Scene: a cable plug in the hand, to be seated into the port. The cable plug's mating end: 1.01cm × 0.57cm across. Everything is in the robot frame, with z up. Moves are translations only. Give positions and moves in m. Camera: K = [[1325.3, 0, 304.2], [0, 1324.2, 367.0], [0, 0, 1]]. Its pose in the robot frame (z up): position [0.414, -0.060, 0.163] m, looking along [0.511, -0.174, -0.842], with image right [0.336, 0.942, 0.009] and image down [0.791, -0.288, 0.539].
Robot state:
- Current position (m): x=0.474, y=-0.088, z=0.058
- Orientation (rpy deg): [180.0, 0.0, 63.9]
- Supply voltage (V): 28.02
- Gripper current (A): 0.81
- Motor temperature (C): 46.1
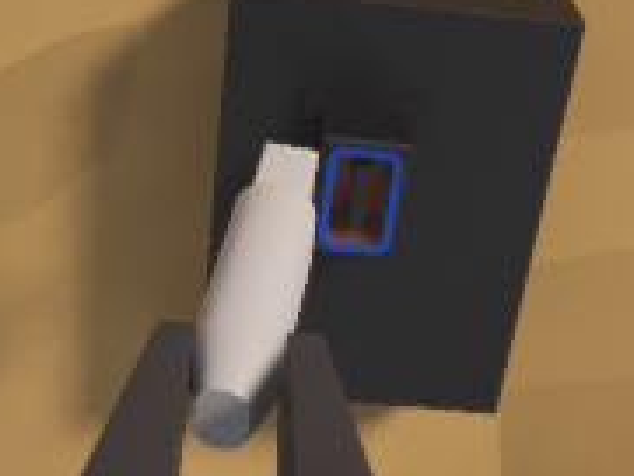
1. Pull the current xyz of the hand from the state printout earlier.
x=0.474, y=-0.088, z=0.058
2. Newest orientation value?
[180.0, 0.0, 63.9]
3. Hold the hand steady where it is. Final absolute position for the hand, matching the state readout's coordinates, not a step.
x=0.474, y=-0.088, z=0.058
